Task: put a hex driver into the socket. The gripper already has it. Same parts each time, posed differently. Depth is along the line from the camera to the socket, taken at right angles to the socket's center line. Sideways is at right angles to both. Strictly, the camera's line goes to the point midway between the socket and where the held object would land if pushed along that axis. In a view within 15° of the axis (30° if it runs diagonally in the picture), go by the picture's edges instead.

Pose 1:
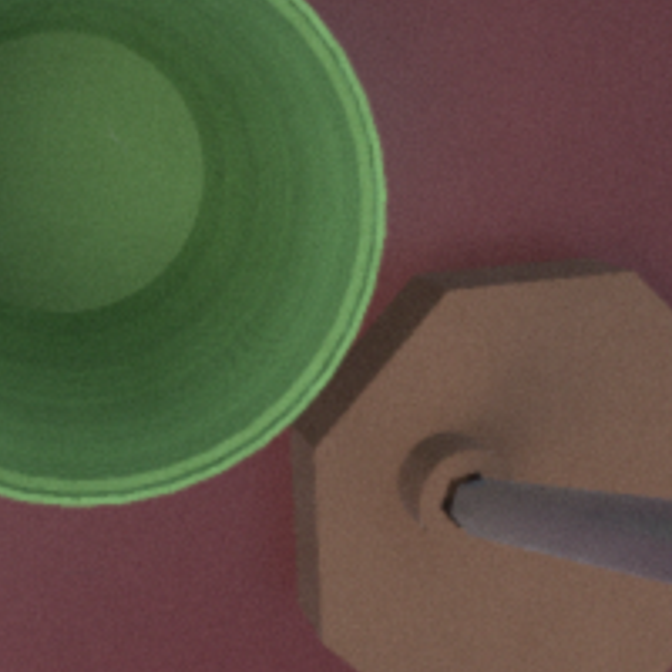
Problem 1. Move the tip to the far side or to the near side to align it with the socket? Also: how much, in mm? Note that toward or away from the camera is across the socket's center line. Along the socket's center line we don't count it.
0 mm
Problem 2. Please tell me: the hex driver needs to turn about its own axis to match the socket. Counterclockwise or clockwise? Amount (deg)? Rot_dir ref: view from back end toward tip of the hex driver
Counterclockwise, 3°
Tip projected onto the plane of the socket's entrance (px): (468, 500)
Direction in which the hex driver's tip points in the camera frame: [-0.22, 0.15, 0.96]

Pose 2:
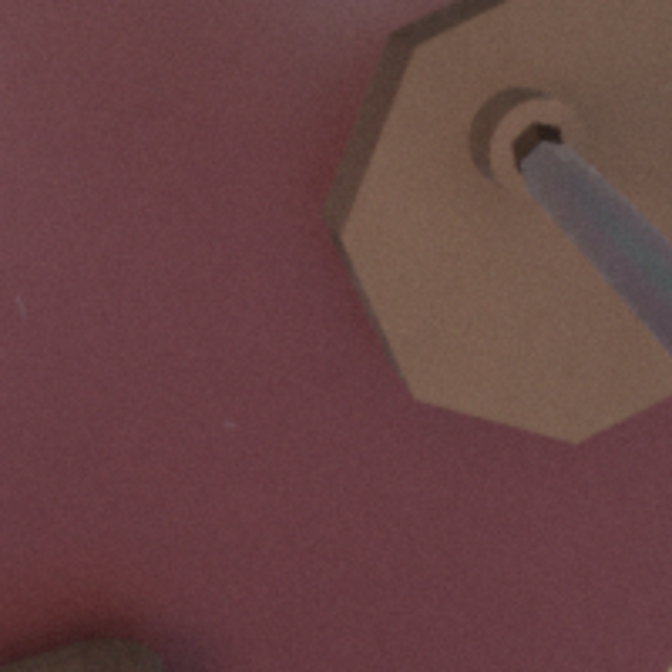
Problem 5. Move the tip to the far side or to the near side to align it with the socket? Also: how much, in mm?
Far side, 3 mm
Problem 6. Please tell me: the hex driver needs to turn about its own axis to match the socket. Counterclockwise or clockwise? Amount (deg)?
Clockwise, 1°
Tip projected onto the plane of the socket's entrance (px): (521, 151)
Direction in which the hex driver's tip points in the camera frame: [-0.13, -0.41, 0.90]

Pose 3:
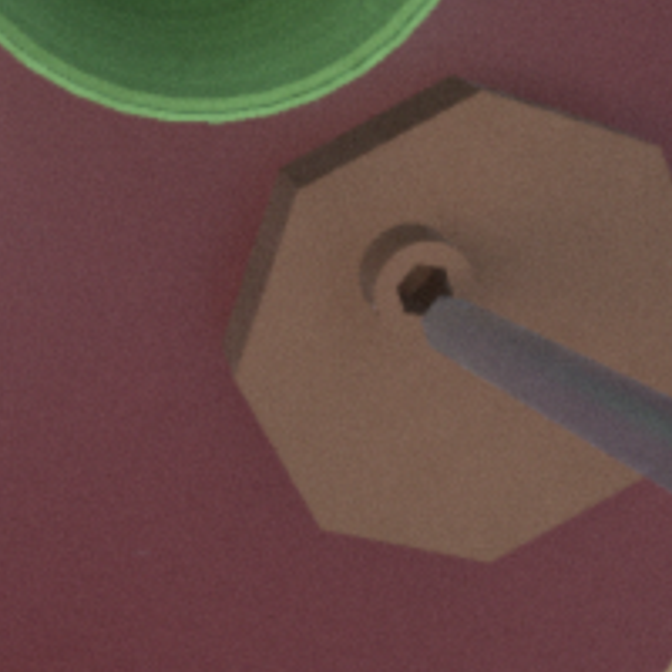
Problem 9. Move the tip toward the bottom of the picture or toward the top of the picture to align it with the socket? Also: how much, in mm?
Up, 3 mm
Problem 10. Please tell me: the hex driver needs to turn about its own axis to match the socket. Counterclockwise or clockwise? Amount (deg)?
Counterclockwise, 2°
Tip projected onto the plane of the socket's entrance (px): (432, 307)
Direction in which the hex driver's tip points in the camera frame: [-0.29, -0.16, 0.94]

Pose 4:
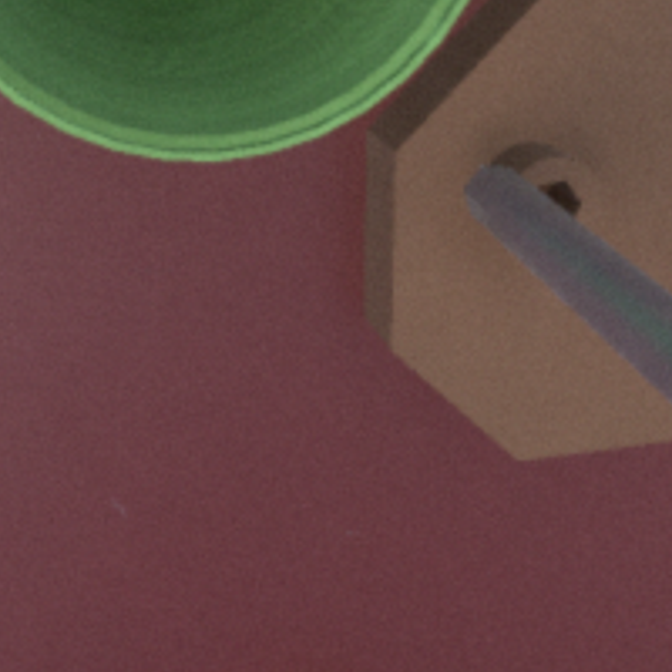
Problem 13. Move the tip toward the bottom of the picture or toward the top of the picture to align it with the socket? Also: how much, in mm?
Down, 4 mm
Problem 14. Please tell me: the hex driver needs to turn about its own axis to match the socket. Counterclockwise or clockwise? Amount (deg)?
Counterclockwise, 16°
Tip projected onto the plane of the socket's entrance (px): (487, 188)
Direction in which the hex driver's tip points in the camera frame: [-0.23, -0.37, 0.90]
